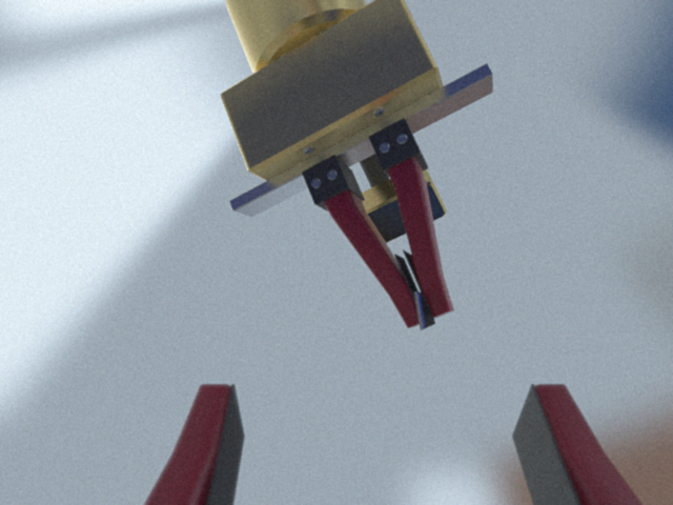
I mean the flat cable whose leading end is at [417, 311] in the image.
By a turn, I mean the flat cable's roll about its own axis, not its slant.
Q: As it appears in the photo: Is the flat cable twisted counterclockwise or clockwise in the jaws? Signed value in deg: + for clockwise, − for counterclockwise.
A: 15
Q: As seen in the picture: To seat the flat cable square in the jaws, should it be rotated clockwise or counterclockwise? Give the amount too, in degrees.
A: counterclockwise, 15 deg
